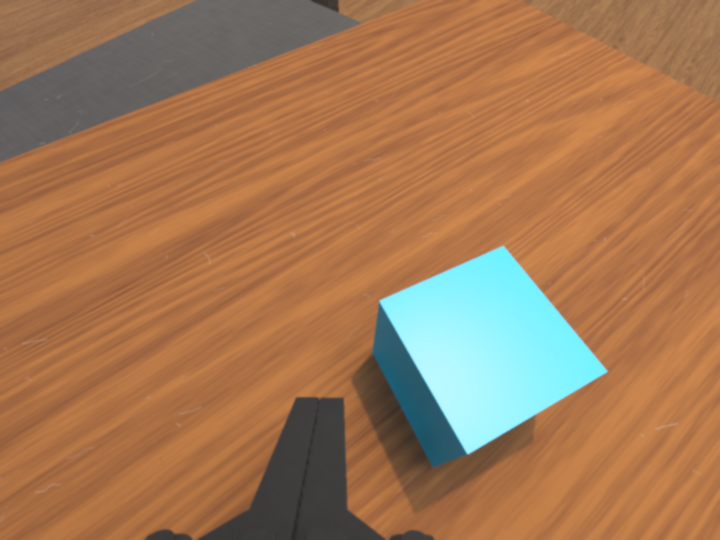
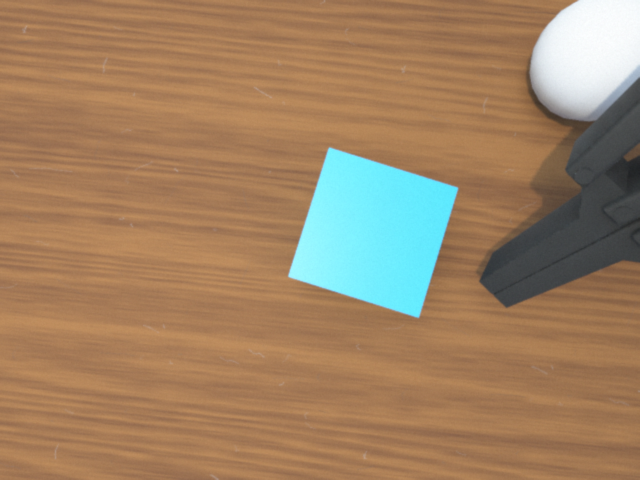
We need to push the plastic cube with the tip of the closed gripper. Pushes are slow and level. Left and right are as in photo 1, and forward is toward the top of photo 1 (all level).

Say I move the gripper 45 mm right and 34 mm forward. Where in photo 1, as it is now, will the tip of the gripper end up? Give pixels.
(454, 325)

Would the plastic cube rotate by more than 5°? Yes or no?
Yes
